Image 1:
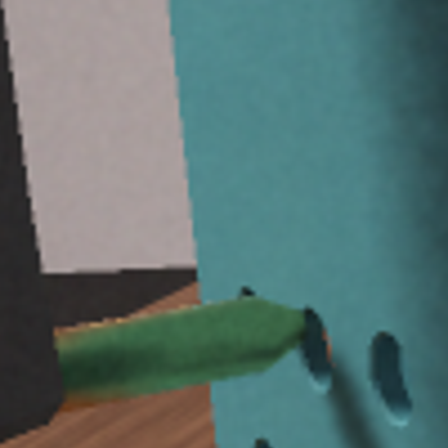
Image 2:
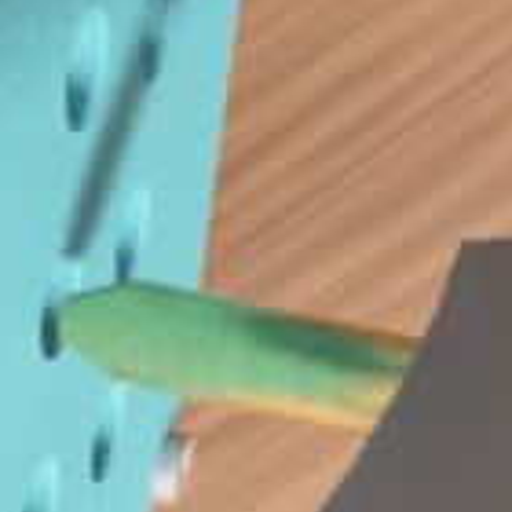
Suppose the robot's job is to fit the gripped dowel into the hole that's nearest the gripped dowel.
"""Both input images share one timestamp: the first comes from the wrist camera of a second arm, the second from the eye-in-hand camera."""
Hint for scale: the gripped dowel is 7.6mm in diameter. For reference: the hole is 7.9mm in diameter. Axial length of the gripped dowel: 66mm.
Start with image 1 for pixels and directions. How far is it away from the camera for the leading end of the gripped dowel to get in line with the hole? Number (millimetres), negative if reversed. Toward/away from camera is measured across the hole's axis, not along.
1

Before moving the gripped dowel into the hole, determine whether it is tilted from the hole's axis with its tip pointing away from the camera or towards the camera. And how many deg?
away, 1 deg

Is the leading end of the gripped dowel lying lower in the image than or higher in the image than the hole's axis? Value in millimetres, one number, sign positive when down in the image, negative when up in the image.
-3

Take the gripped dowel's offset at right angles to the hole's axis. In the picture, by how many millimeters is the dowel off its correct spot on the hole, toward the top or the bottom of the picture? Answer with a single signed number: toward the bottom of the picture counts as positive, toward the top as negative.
-3 mm

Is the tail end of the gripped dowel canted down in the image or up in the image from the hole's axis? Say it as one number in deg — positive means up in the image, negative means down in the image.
0
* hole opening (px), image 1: (314, 349)
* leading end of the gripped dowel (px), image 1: (299, 326)
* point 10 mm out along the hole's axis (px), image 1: (220, 369)
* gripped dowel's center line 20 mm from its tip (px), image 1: (104, 362)
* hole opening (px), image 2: (61, 302)
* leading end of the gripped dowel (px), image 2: (66, 317)
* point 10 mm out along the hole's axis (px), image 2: (194, 332)
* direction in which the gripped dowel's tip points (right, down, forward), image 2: [-0.97, -0.21, 0.09]
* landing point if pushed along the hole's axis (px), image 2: (49, 313)
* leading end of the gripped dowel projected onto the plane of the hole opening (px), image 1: (311, 323)

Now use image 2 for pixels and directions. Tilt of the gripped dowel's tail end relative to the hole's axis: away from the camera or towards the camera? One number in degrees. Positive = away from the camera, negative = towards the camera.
-1
